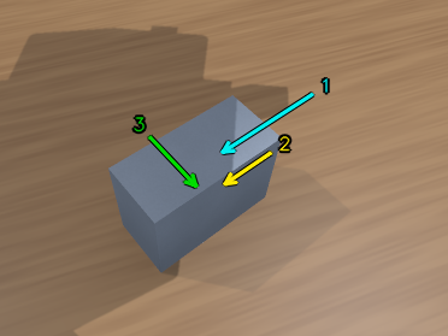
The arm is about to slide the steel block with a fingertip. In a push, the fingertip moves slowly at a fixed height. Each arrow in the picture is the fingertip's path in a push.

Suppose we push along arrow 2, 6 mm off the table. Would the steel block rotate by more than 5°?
No.
